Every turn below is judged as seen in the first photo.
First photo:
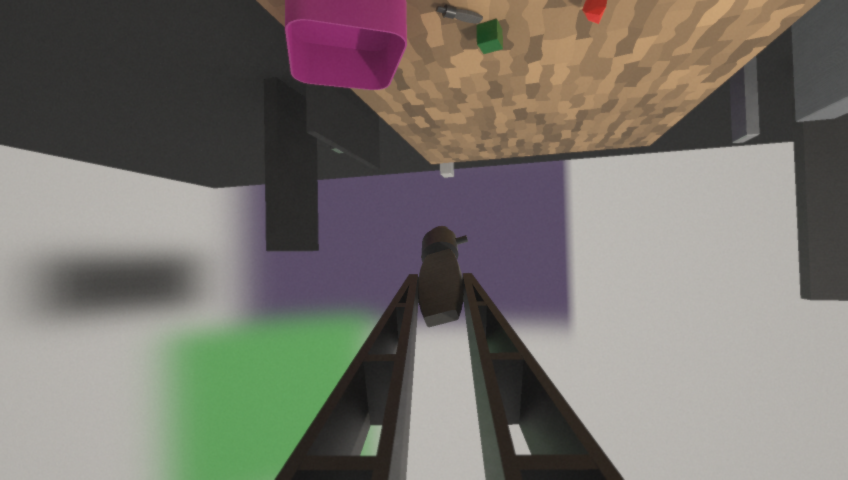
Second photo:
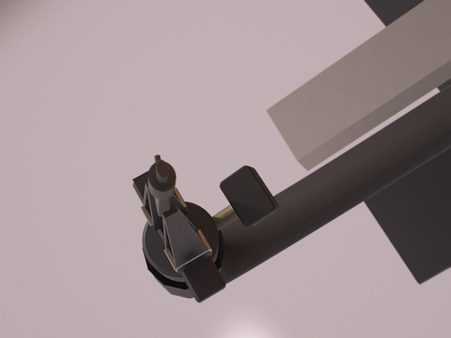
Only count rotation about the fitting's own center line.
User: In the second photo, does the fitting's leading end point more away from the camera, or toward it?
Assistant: toward
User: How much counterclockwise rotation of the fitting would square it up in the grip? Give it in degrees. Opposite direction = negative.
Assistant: -17
